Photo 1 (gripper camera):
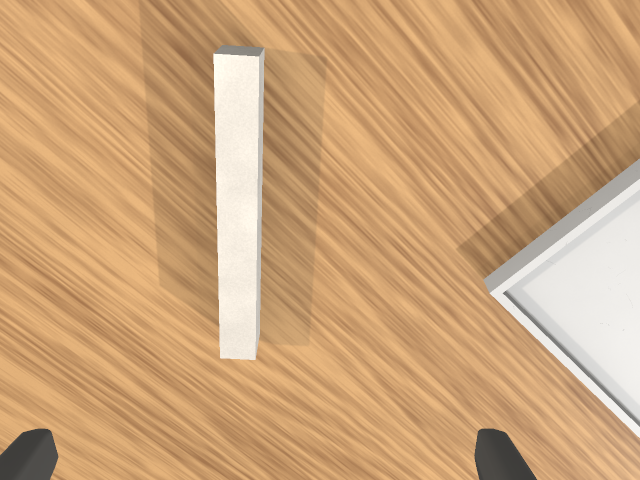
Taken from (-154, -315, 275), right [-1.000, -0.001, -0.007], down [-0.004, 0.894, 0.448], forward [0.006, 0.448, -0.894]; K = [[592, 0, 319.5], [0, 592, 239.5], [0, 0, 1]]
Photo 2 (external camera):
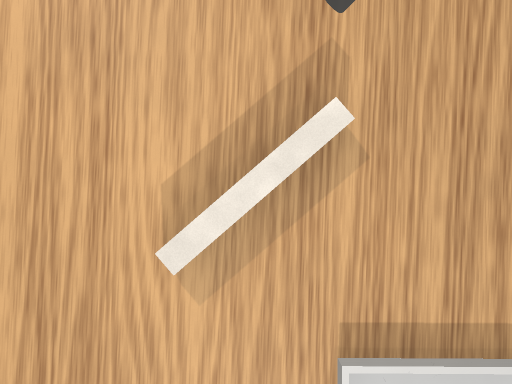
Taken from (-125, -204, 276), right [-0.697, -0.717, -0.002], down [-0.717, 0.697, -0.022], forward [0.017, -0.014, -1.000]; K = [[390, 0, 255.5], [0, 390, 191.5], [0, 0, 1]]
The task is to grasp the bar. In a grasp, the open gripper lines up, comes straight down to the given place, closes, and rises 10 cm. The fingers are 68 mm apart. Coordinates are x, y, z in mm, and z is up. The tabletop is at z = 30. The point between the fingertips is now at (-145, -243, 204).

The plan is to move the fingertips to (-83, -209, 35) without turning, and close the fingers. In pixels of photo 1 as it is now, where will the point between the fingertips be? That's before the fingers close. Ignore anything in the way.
(163, 211)

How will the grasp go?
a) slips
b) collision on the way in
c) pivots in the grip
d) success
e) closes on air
b

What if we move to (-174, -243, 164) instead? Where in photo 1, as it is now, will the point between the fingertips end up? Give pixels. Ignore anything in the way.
(413, 308)

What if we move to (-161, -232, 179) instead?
(355, 390)

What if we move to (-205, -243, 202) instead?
(628, 434)

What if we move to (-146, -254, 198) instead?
(274, 368)

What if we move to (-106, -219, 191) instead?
(80, 478)

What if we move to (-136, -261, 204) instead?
(198, 351)
